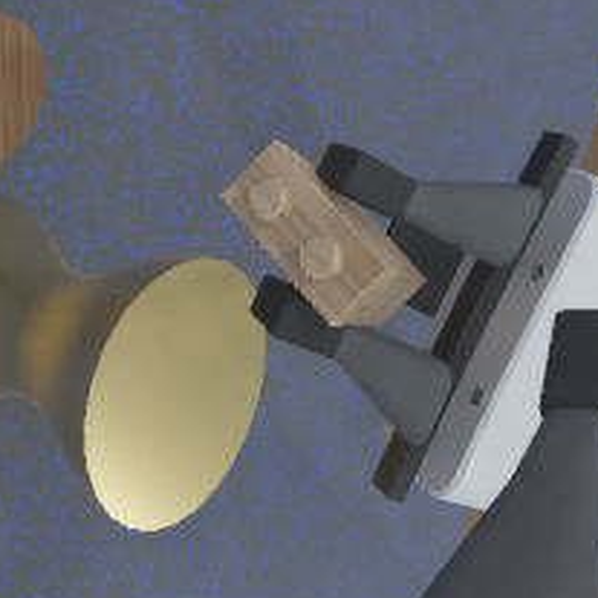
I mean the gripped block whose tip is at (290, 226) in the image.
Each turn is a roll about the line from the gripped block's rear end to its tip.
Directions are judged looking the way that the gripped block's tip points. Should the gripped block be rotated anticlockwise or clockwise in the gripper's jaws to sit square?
Clockwise
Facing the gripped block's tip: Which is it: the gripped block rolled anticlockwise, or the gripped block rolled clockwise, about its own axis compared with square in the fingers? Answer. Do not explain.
Clockwise
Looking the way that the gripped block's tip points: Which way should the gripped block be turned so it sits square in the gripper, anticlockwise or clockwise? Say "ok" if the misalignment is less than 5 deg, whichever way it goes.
Clockwise
